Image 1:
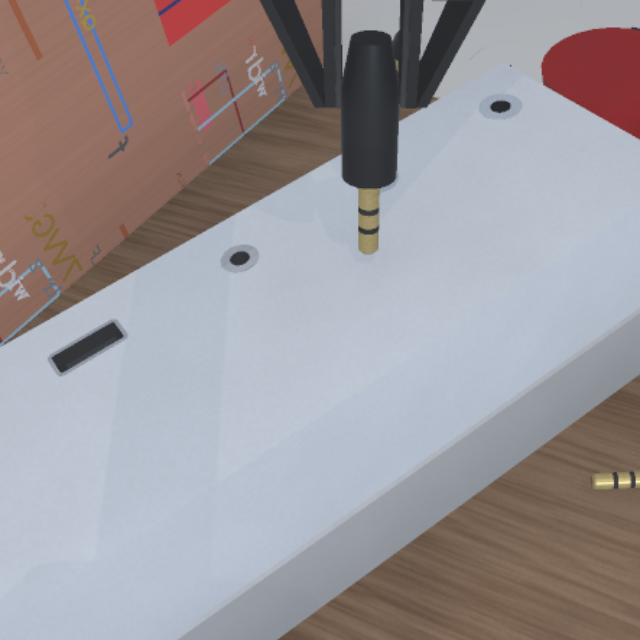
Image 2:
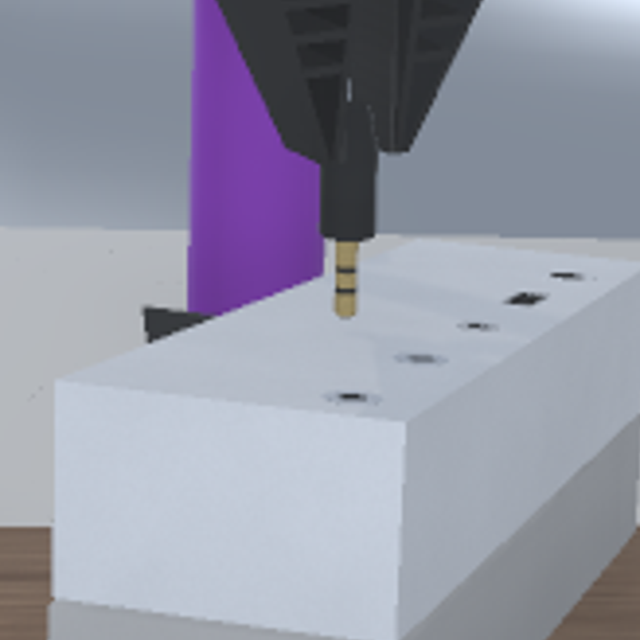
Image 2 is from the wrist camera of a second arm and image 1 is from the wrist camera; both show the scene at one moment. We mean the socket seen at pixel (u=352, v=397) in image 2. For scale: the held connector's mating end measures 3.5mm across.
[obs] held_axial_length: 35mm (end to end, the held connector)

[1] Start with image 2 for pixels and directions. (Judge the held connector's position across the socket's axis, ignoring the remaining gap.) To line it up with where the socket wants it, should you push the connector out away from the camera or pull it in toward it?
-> Pull in
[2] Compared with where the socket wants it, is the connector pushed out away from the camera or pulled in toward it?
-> Pushed out
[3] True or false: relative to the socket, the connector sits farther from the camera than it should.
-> True
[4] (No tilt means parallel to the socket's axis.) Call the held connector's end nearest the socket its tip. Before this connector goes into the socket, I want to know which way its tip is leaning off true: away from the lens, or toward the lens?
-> Away from the lens
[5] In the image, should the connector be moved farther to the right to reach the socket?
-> Yes
